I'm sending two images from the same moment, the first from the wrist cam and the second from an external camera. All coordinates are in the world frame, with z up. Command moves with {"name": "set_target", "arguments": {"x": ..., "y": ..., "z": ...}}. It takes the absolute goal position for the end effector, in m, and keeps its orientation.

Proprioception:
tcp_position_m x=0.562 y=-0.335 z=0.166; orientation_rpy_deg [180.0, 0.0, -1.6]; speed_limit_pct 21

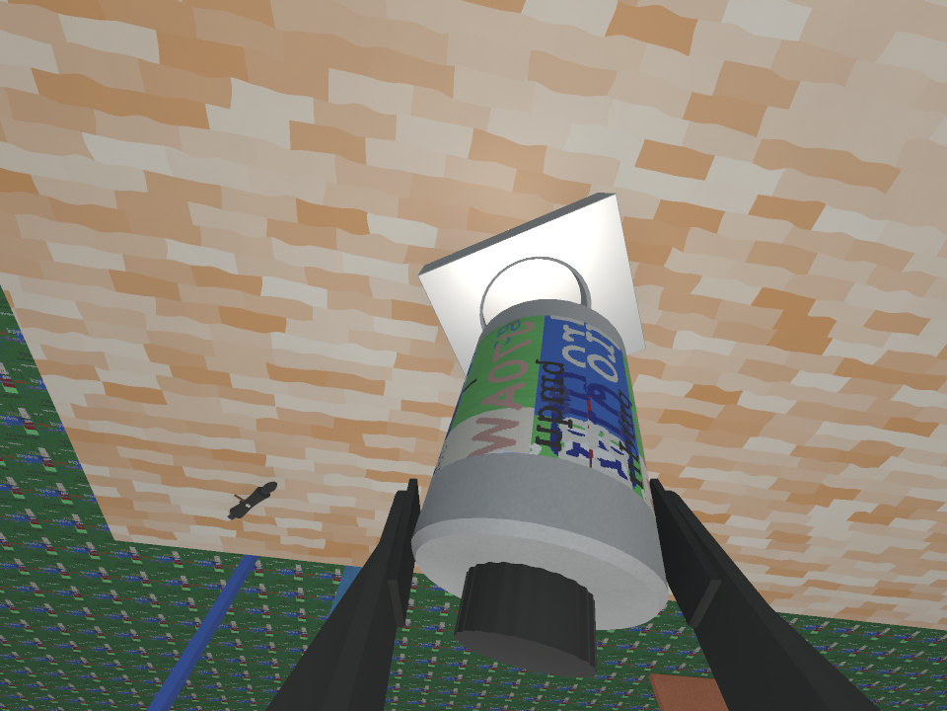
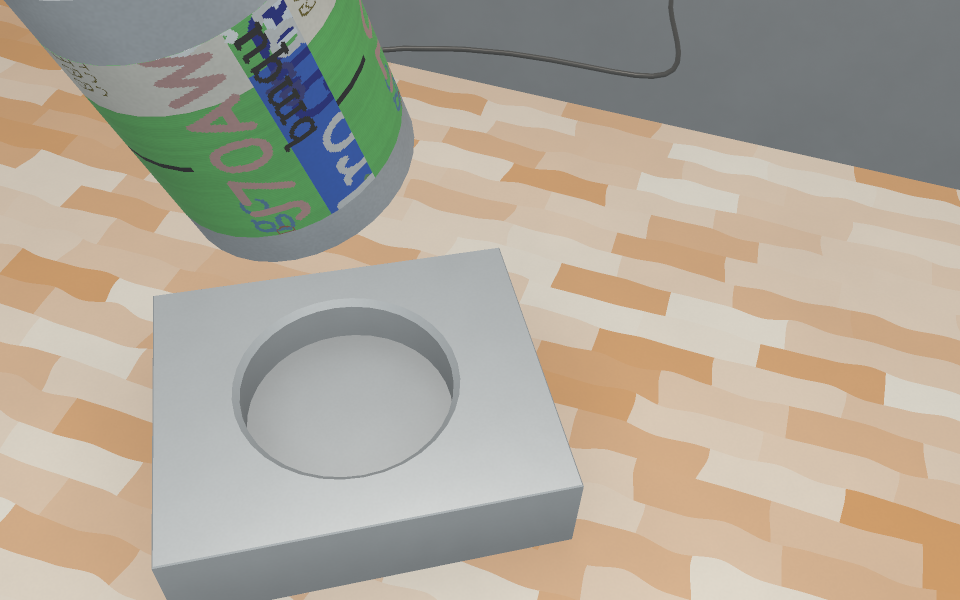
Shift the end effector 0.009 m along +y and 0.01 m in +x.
{"name": "set_target", "arguments": {"x": 0.572, "y": -0.326, "z": 0.166}}
